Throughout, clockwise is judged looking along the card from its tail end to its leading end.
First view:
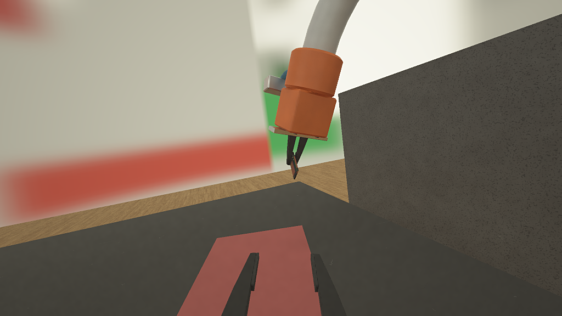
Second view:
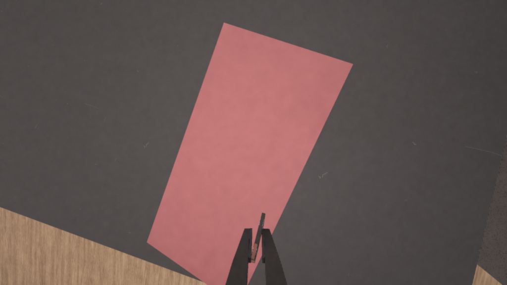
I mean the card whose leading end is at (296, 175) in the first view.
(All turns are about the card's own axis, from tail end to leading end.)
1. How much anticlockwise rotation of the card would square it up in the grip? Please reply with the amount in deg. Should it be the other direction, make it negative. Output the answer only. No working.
15

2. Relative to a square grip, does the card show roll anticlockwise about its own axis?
No

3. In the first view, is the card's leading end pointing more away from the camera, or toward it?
Toward
